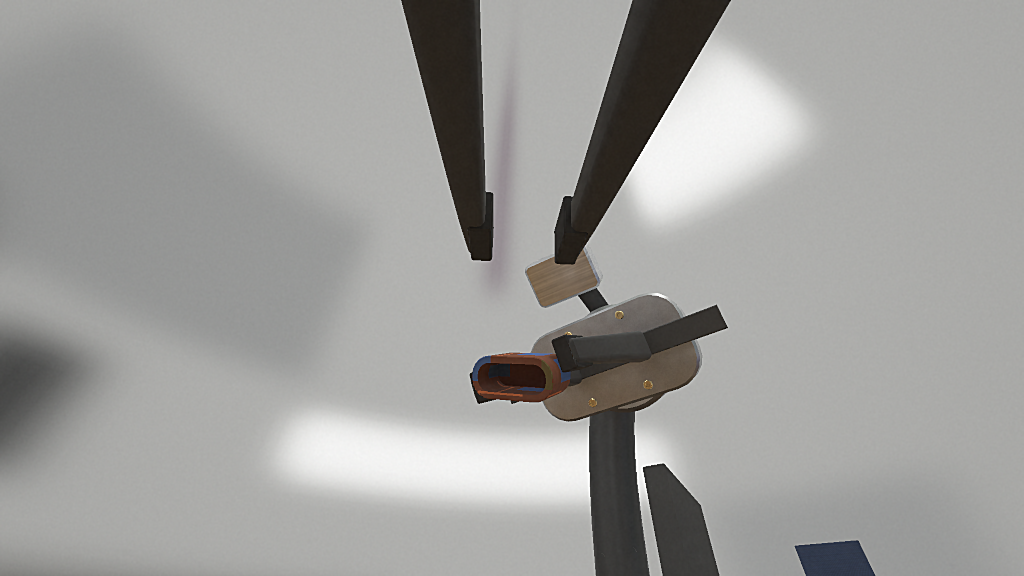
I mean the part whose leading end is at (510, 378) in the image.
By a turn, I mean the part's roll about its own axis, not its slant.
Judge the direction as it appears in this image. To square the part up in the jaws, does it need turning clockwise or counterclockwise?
counterclockwise
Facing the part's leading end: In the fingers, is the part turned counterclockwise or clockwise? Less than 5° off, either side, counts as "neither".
clockwise
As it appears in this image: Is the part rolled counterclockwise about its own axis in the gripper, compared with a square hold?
no
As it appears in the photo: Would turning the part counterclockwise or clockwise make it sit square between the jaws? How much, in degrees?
counterclockwise, 21°
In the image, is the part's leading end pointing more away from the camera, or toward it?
toward
